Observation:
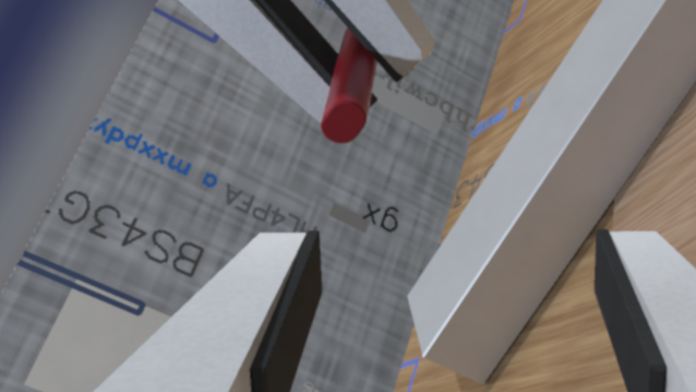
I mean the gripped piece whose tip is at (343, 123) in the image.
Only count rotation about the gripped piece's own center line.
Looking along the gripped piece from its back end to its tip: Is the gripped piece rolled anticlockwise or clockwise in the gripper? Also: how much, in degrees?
Clockwise, 12°
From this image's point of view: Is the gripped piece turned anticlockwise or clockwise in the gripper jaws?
Anticlockwise
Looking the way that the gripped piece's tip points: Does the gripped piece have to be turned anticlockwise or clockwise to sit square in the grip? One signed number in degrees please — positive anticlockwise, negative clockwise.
12
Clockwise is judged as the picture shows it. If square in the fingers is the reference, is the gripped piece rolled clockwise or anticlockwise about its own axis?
Anticlockwise
